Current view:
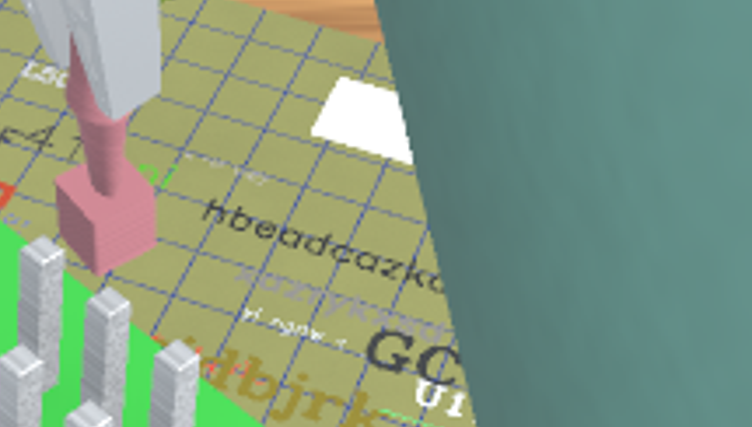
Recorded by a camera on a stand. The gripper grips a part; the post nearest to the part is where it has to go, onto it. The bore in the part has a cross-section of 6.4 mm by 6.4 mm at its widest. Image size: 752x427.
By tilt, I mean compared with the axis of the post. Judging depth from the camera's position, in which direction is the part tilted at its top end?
Toward the camera's position

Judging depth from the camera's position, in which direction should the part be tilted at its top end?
Away from the camera's position

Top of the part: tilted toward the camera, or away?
Toward

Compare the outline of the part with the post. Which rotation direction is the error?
Clockwise

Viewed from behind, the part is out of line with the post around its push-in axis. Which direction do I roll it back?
Counterclockwise

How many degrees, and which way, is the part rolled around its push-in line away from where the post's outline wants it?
10° clockwise.

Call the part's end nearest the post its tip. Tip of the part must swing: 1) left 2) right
1

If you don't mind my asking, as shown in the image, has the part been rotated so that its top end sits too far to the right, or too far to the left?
Its top end sits 5° too far to the left.

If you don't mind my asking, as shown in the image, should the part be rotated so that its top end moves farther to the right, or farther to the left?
Its top end should move 5° farther to the right.
